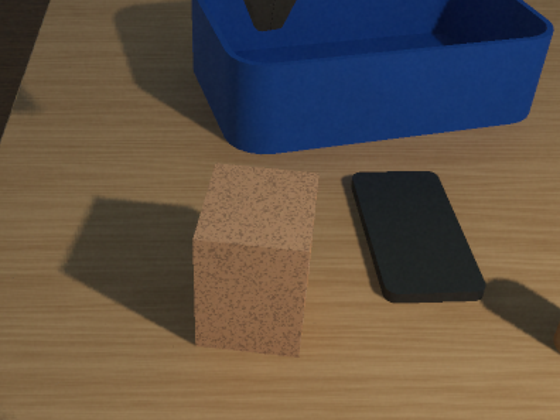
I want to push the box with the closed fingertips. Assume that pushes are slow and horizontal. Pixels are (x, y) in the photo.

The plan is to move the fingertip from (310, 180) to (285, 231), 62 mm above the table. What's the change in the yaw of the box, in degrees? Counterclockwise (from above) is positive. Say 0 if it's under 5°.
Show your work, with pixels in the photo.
In the photo, it goes mostly down.
The center of mass is at (257, 260). Projected to the push's height, it's at (258, 236).
The push's line passes right of the center of mass.
Pushing down, right of the center of mass, turns it clockwise.
Answer: -14
